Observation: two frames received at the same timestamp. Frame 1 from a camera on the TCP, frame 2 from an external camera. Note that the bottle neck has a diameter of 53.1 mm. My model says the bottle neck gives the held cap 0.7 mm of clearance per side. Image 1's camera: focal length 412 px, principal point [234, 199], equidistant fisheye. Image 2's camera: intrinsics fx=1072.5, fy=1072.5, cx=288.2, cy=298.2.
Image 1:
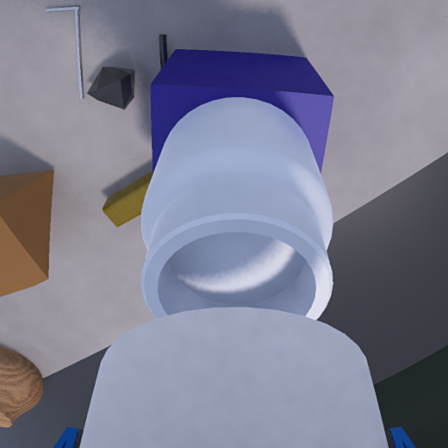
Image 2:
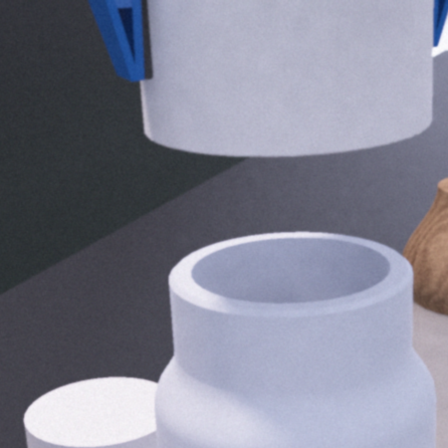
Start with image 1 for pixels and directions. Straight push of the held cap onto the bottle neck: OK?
Yes. It's lined up and straight, so guide it straight on.
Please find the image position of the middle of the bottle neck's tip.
[236, 295]
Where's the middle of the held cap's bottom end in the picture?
[234, 395]
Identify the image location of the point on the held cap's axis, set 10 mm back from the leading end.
[234, 435]
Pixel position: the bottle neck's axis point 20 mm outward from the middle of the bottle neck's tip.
[236, 354]
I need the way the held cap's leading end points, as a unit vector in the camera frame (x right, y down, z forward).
[0.00, -0.53, 0.85]
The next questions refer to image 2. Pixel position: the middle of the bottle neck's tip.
[290, 267]
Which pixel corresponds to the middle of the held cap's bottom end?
[288, 123]
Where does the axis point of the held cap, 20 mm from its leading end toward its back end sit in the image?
[284, 24]
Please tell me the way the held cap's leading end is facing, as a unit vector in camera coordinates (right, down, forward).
[0.04, 0.93, 0.36]
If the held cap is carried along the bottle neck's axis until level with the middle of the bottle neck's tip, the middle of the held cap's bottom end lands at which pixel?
[292, 267]
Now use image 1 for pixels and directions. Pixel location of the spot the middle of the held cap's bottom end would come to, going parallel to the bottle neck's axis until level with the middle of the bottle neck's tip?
[235, 295]
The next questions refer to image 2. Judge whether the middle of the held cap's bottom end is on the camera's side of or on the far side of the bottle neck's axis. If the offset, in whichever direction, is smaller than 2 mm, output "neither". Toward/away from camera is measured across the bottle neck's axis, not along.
neither
